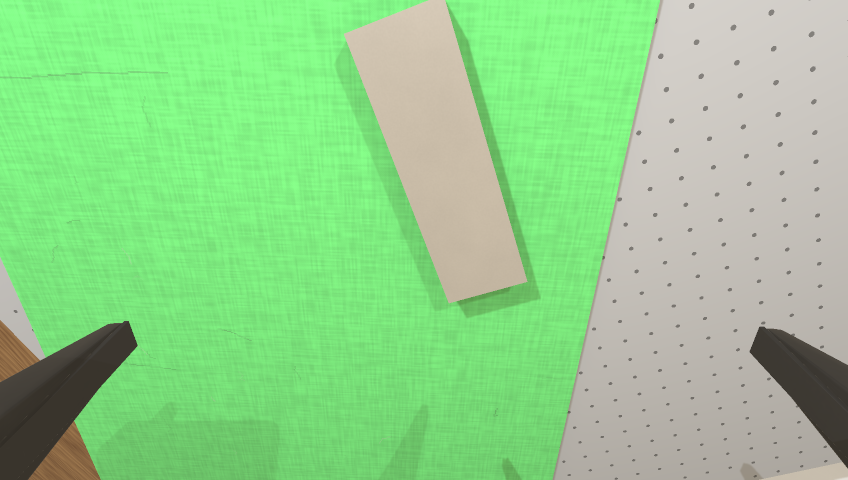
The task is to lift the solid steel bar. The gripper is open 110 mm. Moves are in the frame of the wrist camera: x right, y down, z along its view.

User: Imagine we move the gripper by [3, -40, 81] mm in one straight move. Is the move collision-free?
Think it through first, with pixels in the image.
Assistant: Path of the gripper's tip: [437, 336] to [437, 174]
Height above the table: 128 mm to 37 mm
Nothing is in the way.
Answer: Yes.

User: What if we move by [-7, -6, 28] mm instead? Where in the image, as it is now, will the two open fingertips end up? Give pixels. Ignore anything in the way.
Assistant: [178, 286] and [637, 289]

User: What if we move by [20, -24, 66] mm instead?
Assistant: [323, 216] and [663, 217]

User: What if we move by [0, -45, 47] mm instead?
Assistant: [241, 140] and [630, 138]

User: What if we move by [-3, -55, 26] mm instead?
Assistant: [191, 78] and [660, 74]

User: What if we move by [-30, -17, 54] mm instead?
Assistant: [150, 239] and [518, 240]

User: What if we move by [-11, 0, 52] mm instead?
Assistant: [207, 297] and [583, 299]
